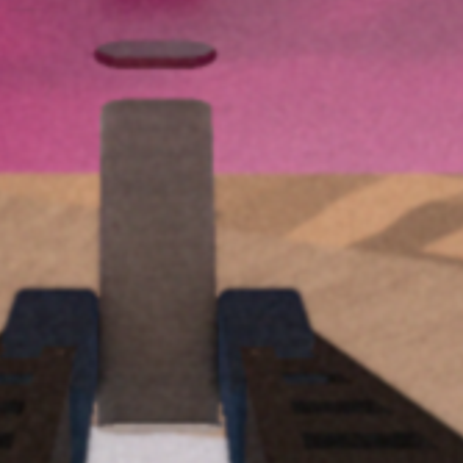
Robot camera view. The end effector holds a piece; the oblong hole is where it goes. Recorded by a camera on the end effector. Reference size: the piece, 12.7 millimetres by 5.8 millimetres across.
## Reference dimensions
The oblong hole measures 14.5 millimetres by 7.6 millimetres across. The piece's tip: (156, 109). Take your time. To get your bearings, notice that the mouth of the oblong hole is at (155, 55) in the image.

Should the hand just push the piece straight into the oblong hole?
Yes. It's lined up and straight, so guide it straight in.
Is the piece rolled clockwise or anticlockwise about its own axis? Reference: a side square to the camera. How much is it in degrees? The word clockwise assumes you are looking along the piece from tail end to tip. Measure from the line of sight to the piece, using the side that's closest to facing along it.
0°
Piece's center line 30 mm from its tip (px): (158, 375)
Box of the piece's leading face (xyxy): [101, 98, 211, 119]
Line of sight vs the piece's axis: 66°
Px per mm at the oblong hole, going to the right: 8.6
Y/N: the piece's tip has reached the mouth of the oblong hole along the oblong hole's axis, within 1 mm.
No
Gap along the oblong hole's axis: 7 mm
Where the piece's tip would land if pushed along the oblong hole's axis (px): (156, 54)
